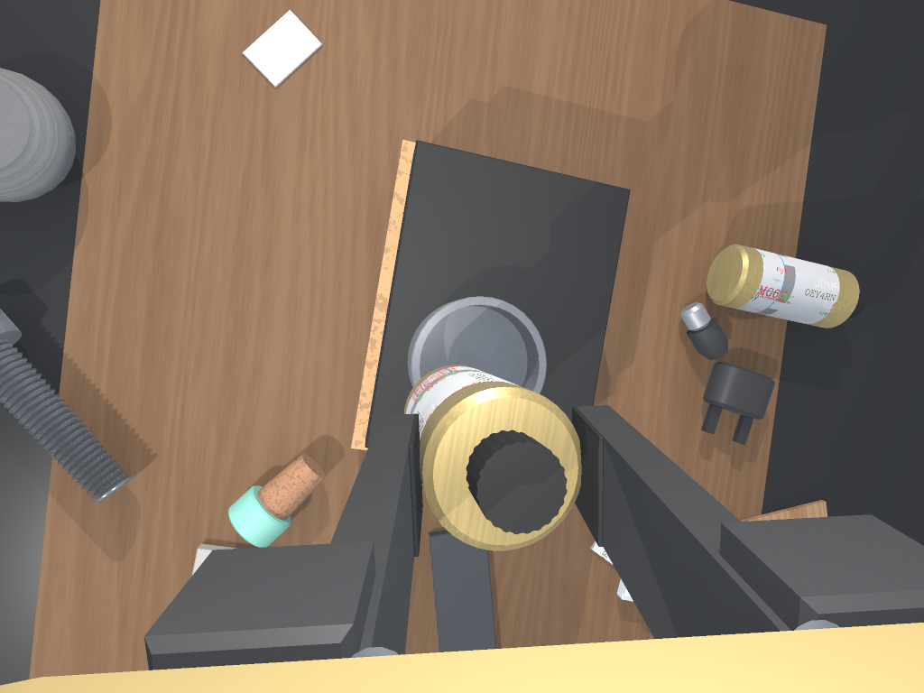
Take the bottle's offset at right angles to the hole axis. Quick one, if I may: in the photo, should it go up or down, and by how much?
Up, 16.5 mm

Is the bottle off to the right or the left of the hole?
It's off to the left.

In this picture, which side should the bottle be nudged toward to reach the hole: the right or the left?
It should be nudged toward the right.

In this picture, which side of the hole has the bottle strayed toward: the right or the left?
It has strayed toward the left.
